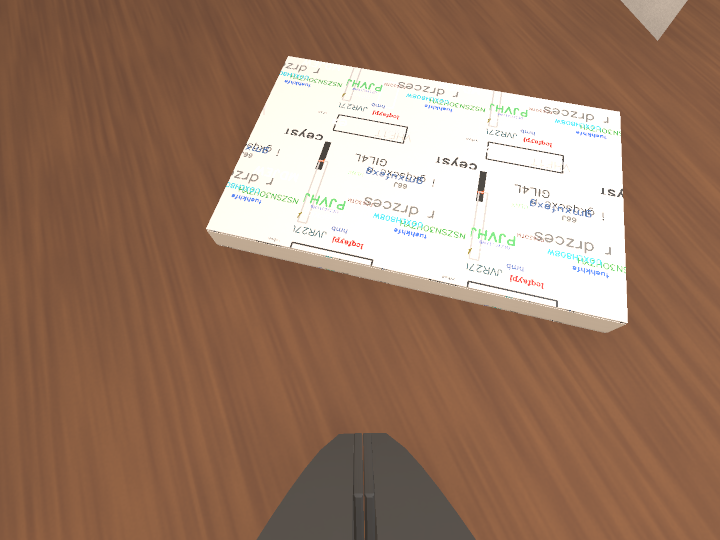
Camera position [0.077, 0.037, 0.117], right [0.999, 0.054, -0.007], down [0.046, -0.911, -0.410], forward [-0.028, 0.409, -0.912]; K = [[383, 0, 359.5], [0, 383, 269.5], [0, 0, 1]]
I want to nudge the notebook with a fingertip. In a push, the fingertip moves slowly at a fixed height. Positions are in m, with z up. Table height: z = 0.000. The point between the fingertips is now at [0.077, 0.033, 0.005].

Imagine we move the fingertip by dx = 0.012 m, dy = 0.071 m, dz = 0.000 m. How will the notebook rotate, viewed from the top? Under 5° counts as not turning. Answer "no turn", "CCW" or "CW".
no turn
